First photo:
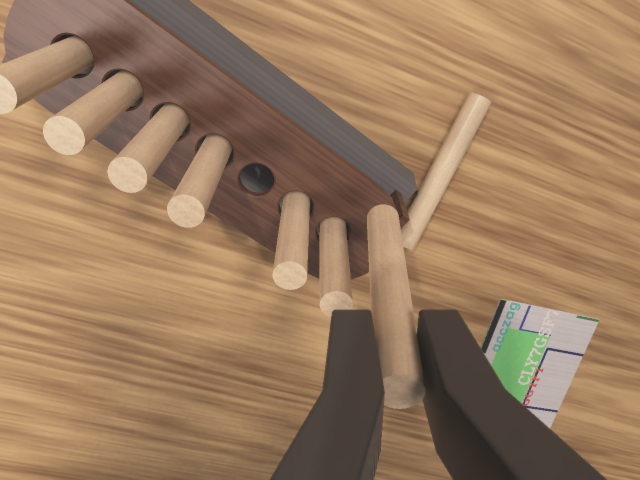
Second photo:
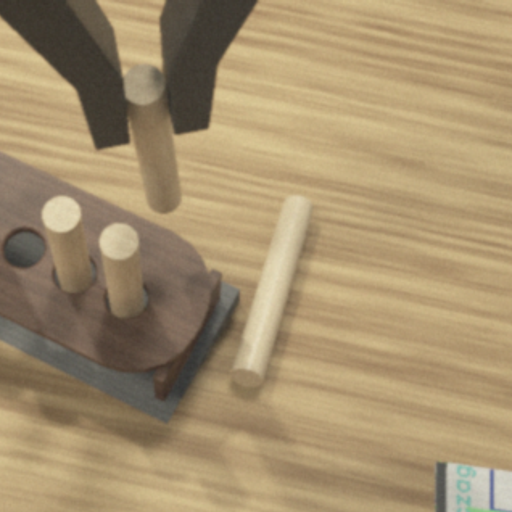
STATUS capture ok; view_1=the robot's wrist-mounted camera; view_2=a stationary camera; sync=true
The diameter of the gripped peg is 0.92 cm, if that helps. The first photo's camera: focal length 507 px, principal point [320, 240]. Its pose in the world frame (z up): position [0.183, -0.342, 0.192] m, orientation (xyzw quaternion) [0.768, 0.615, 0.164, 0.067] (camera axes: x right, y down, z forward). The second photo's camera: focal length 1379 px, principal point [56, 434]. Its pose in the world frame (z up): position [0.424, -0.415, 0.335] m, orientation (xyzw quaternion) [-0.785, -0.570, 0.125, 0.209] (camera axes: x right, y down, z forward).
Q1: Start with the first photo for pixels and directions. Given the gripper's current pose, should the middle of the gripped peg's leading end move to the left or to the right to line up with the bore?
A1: Left

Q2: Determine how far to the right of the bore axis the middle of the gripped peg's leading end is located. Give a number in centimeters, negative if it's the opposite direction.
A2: 3.86

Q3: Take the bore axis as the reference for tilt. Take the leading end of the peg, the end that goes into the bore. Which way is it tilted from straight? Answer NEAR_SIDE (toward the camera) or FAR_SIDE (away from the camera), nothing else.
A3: NEAR_SIDE

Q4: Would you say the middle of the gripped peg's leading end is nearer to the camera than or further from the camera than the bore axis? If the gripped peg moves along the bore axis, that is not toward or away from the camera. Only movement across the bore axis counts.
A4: Further
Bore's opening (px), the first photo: [256, 180]
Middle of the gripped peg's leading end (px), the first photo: [382, 218]
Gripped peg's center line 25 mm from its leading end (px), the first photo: [387, 268]
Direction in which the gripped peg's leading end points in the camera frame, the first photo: [0.06, -0.53, 0.84]
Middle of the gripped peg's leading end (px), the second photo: [164, 197]
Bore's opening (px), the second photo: [23, 247]
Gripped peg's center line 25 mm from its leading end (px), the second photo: [156, 157]
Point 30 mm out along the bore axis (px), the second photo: [9, 203]
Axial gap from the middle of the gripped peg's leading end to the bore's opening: 2.15 cm
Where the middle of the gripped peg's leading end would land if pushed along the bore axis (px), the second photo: [165, 229]
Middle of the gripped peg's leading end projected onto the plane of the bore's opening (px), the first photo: [375, 186]
